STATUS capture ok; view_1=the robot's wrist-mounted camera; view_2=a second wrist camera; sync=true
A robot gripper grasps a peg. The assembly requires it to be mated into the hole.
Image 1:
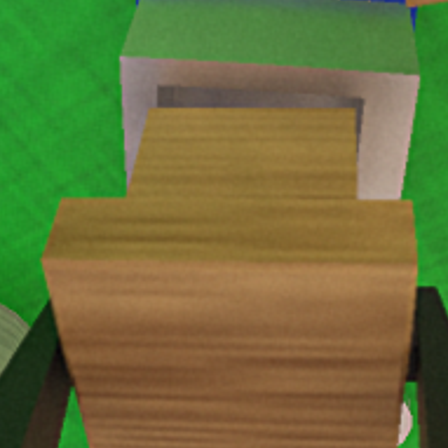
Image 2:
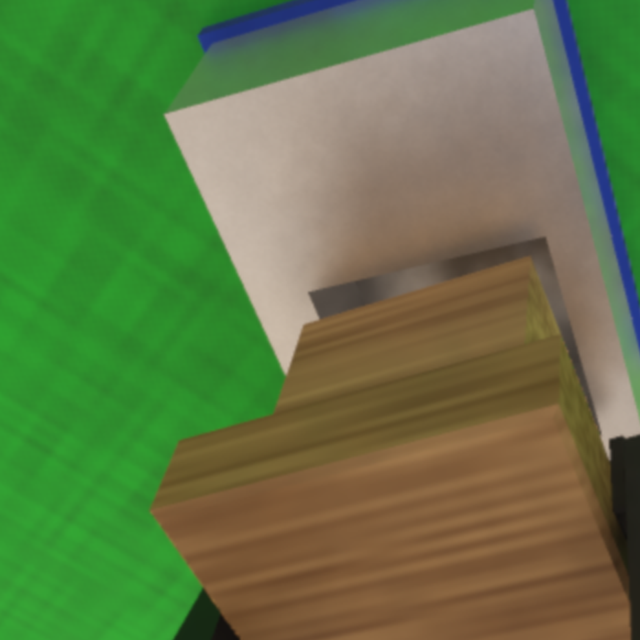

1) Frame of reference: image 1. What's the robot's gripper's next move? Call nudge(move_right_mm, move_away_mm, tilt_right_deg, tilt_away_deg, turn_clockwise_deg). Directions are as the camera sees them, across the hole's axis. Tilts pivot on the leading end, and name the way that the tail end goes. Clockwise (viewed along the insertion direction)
nudge(0.0, 0.4, 0, 0, 4)
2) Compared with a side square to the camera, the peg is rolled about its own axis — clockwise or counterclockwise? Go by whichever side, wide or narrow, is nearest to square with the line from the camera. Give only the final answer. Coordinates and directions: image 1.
counterclockwise
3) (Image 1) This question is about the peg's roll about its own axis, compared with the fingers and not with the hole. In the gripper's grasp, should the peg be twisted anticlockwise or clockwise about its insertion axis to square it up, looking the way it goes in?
Anticlockwise
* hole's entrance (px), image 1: (256, 173)
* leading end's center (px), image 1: (255, 188)
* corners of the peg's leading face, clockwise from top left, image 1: (149, 108), (354, 108), (350, 262), (168, 259)
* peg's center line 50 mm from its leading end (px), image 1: (236, 380)
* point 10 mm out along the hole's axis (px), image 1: (253, 204)
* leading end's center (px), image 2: (457, 387)
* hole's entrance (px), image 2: (459, 366)
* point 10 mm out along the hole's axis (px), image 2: (454, 400)
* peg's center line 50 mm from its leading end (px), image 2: (427, 605)
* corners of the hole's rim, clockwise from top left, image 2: (307, 291), (545, 236), (602, 435), (386, 475)
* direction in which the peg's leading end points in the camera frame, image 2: [0.10, -0.62, 0.77]
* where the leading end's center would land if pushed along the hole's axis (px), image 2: (460, 368)
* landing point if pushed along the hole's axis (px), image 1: (256, 172)
